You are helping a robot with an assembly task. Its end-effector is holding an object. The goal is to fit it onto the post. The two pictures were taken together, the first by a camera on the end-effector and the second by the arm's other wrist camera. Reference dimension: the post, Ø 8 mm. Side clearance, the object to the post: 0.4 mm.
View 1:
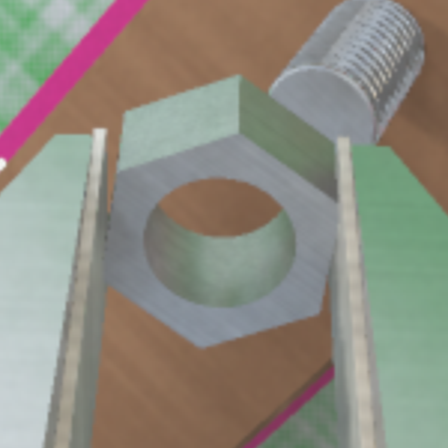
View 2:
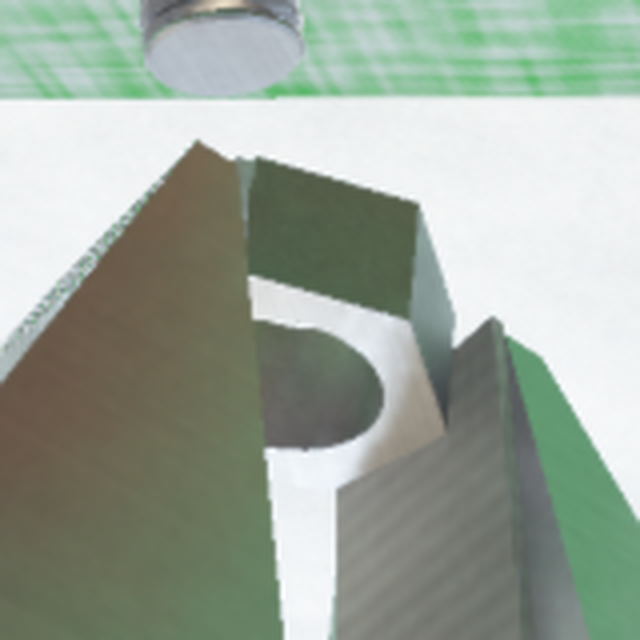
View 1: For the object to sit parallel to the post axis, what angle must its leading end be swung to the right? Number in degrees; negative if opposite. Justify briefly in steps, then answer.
Leading end at (220, 176)
10 mm back along its center line: (218, 278)
If it were straight, that would be at (160, 253)
The difference has a component of 55.6 px to the right
At about 17.29 px/mm, that's 55.6 / 17.29 = 3.2 mm
Its tail end leans asin(3.2 / 10) = 19° that way, so its leading end points to the left
Answer: 19
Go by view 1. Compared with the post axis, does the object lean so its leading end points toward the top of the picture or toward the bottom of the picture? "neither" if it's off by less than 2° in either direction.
Up
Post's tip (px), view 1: (319, 121)
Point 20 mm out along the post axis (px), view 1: (217, 264)
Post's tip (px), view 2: (224, 59)
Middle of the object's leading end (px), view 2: (300, 264)
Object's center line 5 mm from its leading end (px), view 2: (287, 353)
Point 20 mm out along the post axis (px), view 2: (254, 476)
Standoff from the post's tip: 9.8 mm
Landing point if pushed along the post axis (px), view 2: (283, 74)
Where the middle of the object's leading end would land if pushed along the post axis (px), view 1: (270, 114)
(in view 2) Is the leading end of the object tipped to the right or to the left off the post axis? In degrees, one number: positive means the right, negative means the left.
11
